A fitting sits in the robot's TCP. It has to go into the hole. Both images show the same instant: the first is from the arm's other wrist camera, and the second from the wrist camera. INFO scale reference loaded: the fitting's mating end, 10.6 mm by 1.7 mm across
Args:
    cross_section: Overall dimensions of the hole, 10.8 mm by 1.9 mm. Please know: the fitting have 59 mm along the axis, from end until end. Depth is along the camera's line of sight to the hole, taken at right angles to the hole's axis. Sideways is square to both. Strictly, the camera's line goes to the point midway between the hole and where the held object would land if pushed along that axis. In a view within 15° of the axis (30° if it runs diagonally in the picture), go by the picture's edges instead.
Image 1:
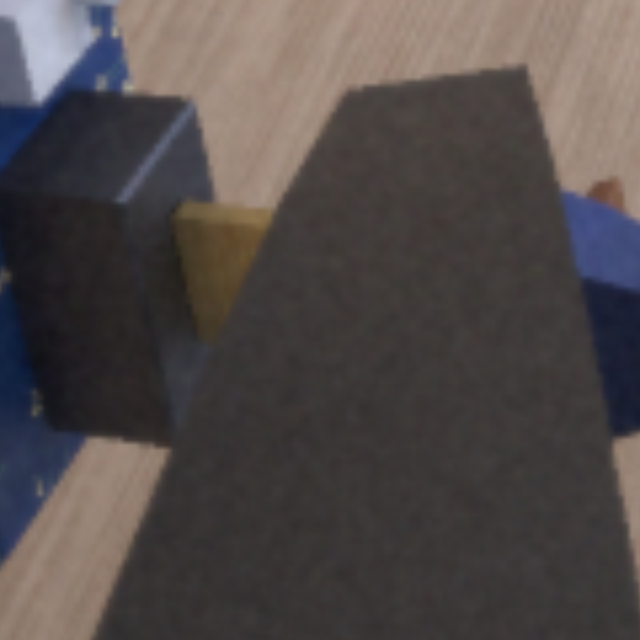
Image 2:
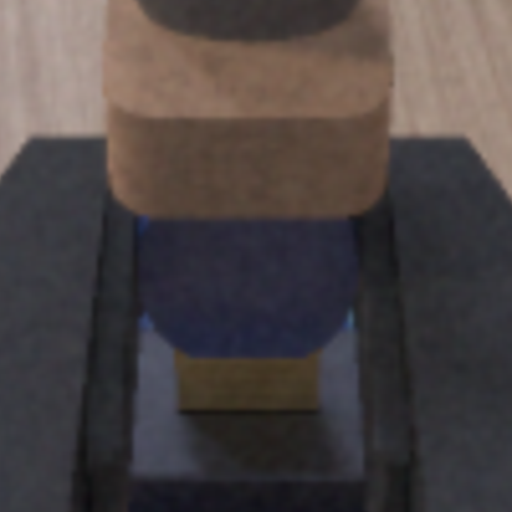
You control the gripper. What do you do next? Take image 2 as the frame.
It's lined up and straight, so slide it straight in.
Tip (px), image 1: [190, 272]
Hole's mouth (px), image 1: [188, 271]
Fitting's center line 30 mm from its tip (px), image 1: [598, 321]
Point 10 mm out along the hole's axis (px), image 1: [317, 287]
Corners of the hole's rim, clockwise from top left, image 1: [180, 197], [209, 326], [197, 345], [167, 215]
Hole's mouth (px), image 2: [247, 400]
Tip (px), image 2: [247, 399]
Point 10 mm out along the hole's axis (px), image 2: [247, 330]
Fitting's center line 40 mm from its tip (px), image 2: [247, 78]
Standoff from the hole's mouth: 0 mm
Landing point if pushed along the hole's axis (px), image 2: [247, 400]
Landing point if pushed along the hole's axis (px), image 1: [188, 271]

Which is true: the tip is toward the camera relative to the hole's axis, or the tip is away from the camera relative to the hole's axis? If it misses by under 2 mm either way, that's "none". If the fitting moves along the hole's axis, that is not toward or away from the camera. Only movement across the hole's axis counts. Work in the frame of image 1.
none
